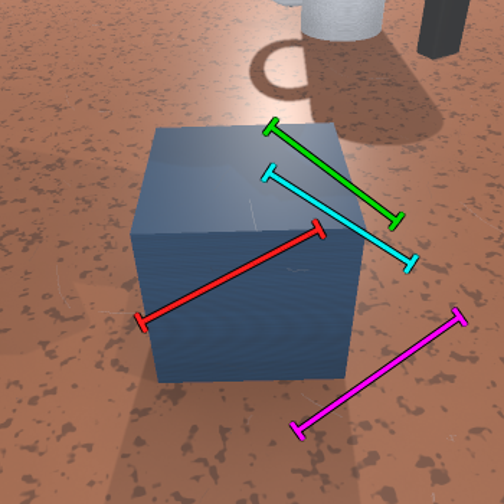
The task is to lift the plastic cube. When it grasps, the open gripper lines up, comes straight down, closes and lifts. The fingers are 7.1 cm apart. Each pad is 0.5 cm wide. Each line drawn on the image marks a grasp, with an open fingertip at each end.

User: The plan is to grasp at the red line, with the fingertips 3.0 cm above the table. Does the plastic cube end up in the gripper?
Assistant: No.
